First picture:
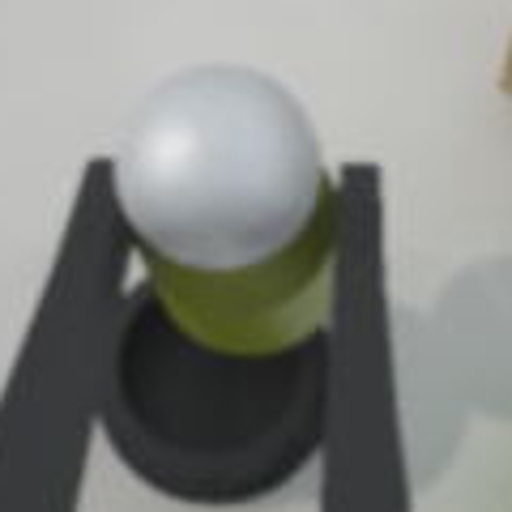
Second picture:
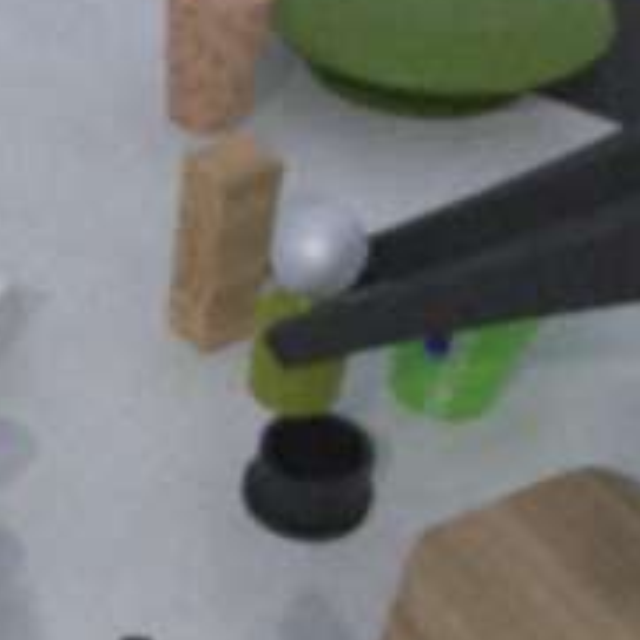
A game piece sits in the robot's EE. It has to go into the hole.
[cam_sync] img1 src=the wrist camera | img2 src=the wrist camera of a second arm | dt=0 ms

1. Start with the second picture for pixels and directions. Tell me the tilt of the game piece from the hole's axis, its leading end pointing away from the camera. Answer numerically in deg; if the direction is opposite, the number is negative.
2.0
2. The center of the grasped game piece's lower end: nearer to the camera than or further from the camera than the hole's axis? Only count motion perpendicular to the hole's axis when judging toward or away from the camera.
further
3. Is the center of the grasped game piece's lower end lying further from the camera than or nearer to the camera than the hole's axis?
further
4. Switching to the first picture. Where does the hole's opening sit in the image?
[209, 362]
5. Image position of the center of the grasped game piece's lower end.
[251, 263]
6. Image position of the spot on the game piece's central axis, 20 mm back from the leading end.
[234, 212]
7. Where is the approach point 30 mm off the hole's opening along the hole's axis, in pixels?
[188, 306]
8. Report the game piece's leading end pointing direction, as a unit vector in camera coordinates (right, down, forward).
[0.01, 0.33, 0.94]
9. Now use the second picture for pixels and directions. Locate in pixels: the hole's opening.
[317, 447]
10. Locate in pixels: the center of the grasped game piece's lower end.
[293, 384]
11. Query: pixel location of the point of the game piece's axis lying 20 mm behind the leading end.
[306, 312]
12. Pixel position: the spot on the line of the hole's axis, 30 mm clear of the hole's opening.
[343, 339]
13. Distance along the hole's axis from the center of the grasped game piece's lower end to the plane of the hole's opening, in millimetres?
10.6 mm
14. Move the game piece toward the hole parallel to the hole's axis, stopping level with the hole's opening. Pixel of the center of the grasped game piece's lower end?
[285, 421]
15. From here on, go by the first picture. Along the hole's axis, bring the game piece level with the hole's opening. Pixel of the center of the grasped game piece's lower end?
[255, 285]
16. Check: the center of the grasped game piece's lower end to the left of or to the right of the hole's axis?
right
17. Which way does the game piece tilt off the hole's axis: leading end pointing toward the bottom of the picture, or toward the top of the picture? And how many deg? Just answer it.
0.7 degrees down
